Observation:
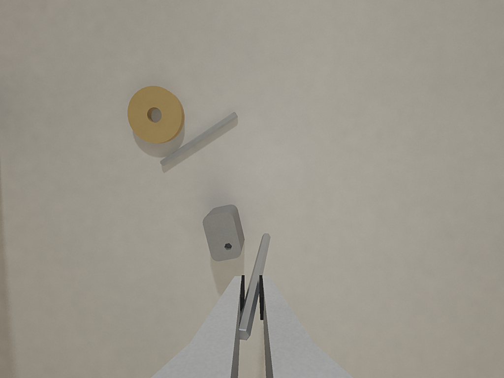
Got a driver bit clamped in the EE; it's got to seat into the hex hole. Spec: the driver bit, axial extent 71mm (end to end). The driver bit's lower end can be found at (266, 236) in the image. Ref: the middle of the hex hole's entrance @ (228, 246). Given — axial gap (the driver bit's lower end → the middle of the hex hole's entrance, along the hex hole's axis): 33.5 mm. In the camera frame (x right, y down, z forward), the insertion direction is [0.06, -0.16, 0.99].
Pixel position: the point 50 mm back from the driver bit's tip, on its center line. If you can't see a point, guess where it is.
(252, 292)
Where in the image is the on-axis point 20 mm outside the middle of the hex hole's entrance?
(223, 258)
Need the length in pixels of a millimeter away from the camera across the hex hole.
1.3
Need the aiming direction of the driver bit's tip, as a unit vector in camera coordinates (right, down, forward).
[0.16, -0.27, 0.95]
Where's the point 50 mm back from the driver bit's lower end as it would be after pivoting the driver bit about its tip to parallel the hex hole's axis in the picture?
(265, 280)
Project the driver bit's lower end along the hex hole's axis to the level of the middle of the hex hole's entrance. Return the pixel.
(266, 220)
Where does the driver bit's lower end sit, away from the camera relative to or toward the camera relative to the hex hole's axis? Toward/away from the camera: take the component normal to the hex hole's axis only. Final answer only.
toward
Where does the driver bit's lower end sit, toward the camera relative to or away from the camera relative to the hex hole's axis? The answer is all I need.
toward
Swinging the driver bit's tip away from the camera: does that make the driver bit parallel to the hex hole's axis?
yes
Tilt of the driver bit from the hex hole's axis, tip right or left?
right
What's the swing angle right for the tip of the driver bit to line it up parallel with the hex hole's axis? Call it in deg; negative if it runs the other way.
-4
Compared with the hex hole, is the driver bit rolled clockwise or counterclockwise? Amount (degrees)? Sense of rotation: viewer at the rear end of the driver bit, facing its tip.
Unclear from this view: somewhere between 19° clockwise and 18° counterclockwise. A closer look or another angle would help.
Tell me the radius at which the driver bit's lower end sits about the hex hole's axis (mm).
34.4 mm
